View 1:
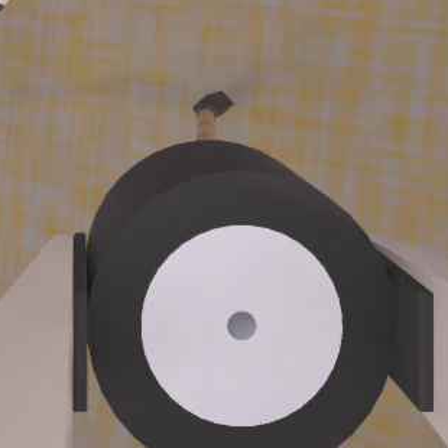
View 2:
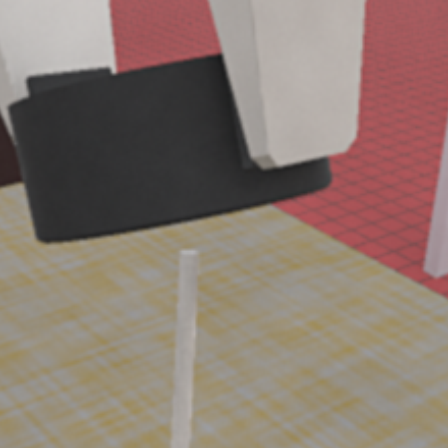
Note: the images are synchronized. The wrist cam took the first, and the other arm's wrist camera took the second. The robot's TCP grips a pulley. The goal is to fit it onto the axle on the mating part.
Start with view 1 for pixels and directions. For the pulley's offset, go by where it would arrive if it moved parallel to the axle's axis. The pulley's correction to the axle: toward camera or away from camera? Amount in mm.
Away from camera, 1.9 mm.
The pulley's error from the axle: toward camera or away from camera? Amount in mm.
Toward camera, 1.9 mm.
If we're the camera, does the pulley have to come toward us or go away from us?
away from us
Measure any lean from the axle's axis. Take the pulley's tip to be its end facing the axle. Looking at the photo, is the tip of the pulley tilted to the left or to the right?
To the left.
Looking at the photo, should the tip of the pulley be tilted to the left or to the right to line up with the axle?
To the right.
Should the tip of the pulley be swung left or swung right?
It should be swung right.
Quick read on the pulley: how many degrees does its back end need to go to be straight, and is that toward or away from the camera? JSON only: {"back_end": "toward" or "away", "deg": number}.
{"back_end": "away", "deg": 7}
